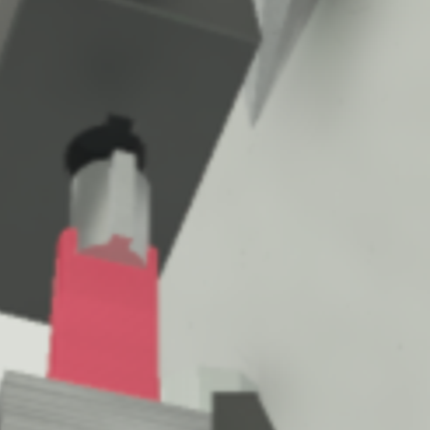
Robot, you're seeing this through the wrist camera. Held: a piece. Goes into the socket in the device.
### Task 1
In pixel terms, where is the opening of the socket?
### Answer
(106, 162)
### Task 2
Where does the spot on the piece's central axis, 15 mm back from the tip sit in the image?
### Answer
(106, 304)
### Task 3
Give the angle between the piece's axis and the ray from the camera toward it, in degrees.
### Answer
42
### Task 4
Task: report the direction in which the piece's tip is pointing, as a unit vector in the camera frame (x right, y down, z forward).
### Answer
[-0.02, -0.68, 0.74]
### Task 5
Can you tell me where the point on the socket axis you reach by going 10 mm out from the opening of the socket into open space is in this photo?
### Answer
(109, 218)
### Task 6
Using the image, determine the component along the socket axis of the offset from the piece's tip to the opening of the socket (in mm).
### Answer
10.6
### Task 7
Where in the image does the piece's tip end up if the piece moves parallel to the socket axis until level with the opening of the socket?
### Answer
(106, 128)
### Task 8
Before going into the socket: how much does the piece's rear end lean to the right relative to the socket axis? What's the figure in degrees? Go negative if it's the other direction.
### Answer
-4
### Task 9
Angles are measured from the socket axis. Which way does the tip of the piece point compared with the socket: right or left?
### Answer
Right
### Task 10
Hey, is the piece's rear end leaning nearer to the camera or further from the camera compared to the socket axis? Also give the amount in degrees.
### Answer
9° further
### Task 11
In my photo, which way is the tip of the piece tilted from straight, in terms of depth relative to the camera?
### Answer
Toward the camera
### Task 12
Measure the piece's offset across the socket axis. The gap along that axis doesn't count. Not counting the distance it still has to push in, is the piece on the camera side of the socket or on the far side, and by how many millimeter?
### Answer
On the camera side, 3.8 mm.
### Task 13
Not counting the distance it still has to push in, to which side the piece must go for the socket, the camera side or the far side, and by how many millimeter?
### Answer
To the far side, 3.8 mm.
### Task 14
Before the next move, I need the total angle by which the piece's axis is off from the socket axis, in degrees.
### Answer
10
